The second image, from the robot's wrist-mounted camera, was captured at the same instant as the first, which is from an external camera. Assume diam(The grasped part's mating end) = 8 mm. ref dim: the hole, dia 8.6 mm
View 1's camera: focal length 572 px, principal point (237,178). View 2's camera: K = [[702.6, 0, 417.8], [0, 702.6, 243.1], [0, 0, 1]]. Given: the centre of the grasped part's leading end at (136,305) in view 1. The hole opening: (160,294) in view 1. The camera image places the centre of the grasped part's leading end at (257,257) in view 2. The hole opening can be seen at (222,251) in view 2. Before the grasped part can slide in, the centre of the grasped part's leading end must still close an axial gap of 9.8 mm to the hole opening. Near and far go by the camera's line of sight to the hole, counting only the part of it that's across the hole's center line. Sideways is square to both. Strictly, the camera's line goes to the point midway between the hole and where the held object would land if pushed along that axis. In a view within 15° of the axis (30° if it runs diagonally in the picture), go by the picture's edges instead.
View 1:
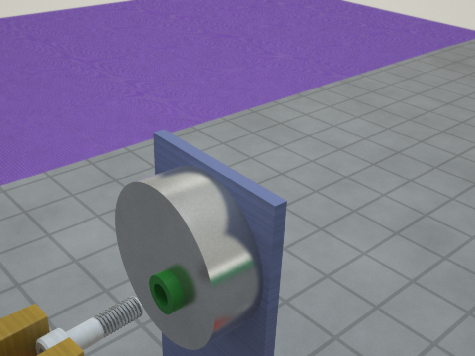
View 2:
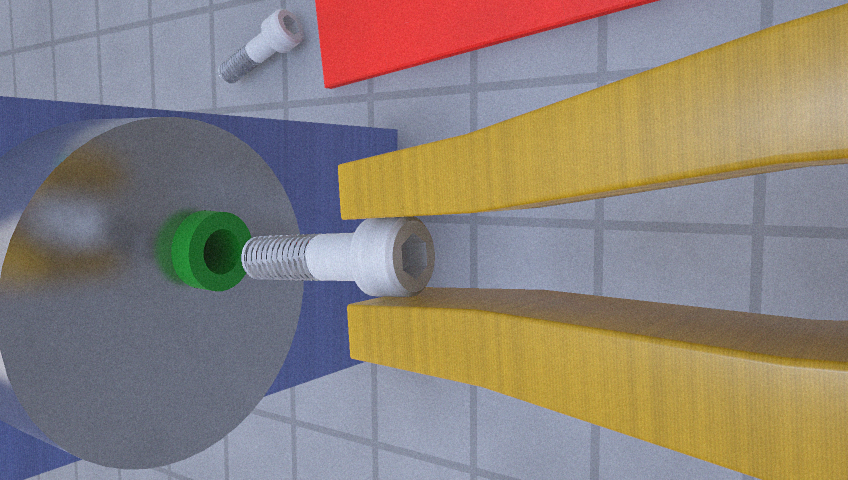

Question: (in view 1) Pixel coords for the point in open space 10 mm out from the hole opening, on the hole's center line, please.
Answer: (136,306)
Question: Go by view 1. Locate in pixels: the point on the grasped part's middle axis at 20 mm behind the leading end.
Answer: (86,334)
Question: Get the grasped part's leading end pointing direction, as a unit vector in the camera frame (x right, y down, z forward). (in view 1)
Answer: [0.70, -0.32, 0.65]
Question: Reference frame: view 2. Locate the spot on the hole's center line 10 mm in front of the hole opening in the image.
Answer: (258,256)
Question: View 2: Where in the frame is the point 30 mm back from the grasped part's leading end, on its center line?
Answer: (388,256)
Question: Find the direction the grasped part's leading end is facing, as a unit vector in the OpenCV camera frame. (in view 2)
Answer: [-0.81, 0.02, 0.59]
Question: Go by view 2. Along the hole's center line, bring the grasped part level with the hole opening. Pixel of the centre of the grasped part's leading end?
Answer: (221,253)
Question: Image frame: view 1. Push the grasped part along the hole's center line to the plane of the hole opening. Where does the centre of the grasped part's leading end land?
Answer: (160,294)
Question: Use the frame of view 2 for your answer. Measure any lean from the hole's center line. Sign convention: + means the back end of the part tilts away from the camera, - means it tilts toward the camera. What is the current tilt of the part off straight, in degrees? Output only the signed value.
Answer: -2
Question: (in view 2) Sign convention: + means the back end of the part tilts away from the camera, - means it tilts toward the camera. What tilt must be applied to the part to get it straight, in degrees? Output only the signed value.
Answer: +2
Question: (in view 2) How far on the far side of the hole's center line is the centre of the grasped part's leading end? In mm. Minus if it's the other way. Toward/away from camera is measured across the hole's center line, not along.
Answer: -0.1
